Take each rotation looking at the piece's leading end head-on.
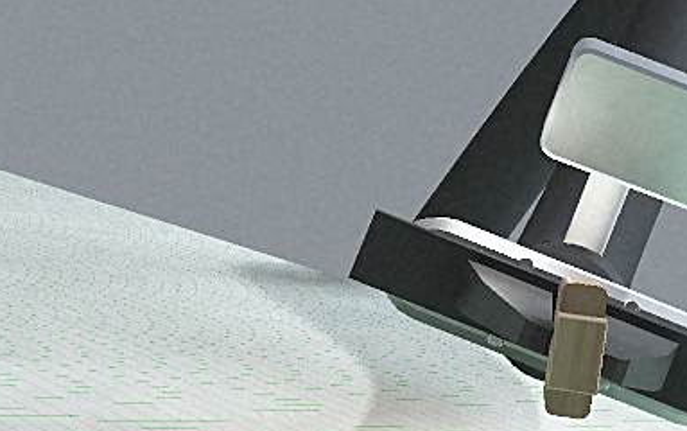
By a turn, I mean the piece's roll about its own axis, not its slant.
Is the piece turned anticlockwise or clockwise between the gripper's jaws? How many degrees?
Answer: 13° anticlockwise
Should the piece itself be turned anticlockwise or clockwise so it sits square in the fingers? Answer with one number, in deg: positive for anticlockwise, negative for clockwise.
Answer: -13
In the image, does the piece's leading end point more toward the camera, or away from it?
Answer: Toward
